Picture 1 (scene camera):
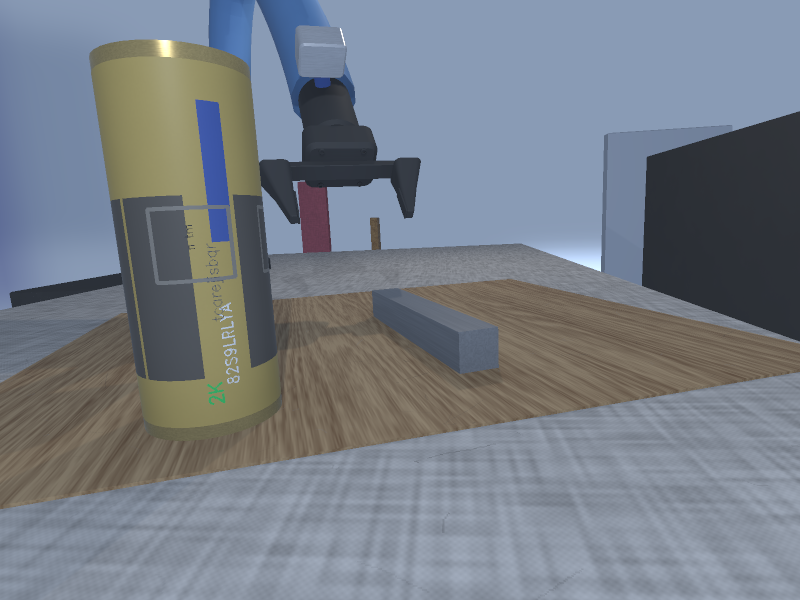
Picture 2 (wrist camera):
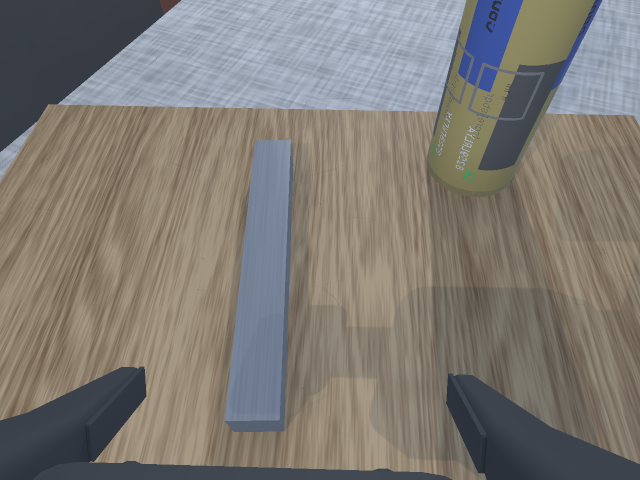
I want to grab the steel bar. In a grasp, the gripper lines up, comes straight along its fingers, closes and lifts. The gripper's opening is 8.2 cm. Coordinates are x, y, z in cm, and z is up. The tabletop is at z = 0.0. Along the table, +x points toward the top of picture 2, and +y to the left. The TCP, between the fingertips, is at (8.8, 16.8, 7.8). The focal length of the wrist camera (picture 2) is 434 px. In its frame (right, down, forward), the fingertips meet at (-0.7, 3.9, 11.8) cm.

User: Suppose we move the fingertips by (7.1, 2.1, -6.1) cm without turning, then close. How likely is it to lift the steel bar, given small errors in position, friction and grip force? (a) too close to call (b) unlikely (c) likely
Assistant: c

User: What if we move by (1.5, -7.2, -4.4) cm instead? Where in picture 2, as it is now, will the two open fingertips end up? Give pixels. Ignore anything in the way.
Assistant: (387, 376) and (611, 381)
